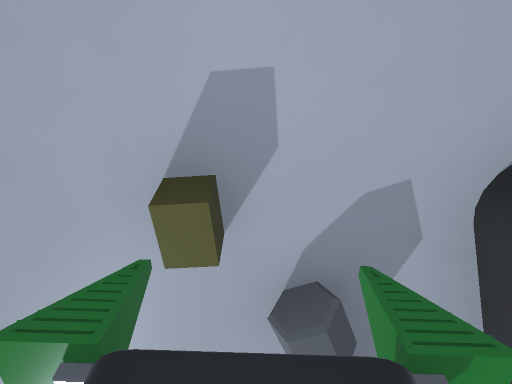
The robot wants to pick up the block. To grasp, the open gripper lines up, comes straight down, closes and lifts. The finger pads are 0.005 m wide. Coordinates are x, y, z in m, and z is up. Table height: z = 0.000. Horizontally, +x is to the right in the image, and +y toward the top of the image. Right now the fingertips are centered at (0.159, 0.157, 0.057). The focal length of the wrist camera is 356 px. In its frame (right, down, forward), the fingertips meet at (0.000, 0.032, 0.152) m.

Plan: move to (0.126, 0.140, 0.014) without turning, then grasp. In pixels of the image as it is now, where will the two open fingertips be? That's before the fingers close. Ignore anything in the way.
(118, 234) and (277, 239)

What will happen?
It's held firmly, and lifts cleanly.

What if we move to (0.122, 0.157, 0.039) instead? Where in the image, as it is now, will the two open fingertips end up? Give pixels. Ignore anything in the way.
(85, 237) and (272, 242)

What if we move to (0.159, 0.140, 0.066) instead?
(151, 306) and (358, 313)

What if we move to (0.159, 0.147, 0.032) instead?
(168, 246) and (344, 251)

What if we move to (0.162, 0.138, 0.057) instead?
(164, 296) and (360, 302)
